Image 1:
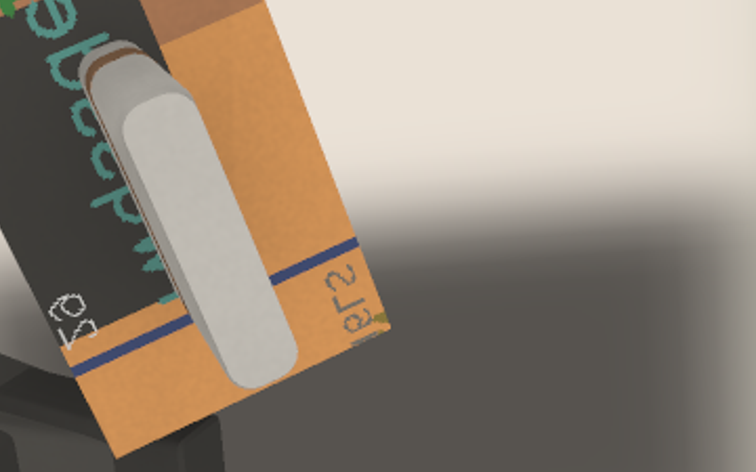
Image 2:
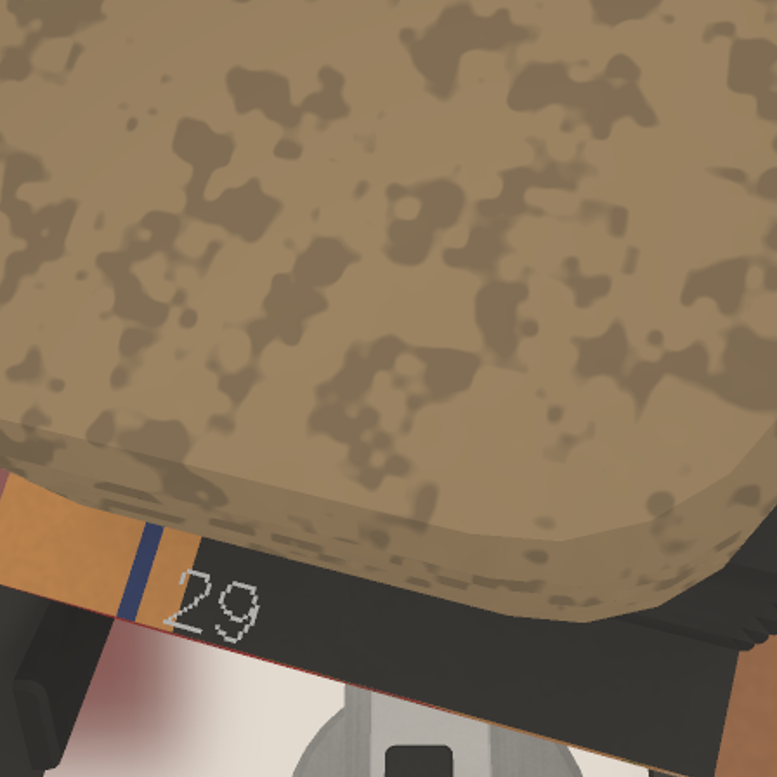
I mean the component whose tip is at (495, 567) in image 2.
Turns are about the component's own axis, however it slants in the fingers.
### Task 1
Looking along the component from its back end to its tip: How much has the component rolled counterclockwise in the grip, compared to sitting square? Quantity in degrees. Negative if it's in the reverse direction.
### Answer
-16.1
